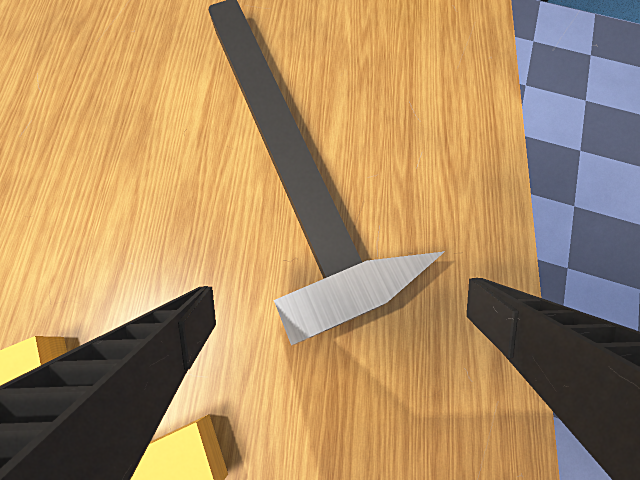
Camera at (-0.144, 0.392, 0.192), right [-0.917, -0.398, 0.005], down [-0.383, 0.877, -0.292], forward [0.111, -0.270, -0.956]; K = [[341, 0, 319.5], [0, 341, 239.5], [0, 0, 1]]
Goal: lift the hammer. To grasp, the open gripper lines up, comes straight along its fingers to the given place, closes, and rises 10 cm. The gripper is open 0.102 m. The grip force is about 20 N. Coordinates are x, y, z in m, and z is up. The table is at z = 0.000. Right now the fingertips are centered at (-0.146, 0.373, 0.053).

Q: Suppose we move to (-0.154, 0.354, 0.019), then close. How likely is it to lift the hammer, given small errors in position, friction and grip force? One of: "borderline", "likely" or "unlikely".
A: borderline
